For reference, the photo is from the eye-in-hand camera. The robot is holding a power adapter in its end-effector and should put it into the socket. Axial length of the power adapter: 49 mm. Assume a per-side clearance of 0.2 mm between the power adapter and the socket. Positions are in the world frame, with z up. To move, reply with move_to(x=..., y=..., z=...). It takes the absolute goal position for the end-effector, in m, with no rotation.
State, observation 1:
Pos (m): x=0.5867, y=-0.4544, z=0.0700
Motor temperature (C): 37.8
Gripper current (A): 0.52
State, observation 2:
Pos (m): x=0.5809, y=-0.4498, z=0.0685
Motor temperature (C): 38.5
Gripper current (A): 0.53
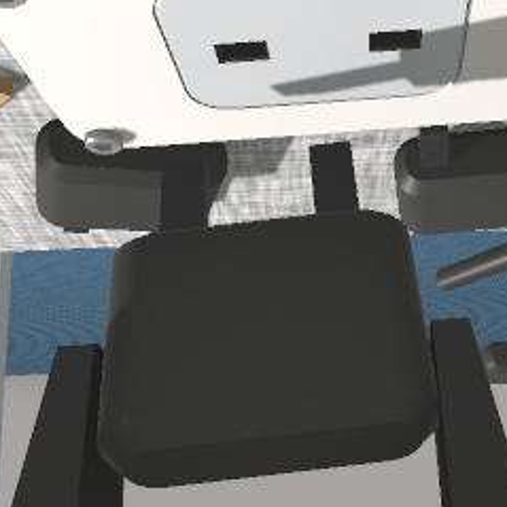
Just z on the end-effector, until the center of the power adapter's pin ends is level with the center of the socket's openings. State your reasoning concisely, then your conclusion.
Now at x=0.5809, y=-0.4498, z=0.0685
Move by x=0.0000, y=0.0000, z=-0.0113
x: 0.5809 + 0.0000 = 0.5809
y: -0.4498 + 0.0000 = -0.4498
z: 0.0685 - 0.0113 = 0.0572
=> move_to(x=0.5809, y=-0.4498, z=0.0572)

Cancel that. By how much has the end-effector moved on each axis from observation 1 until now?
x=-0.0058, y=0.0046, z=-0.0015

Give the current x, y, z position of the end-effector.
x=0.5809, y=-0.4498, z=0.0685
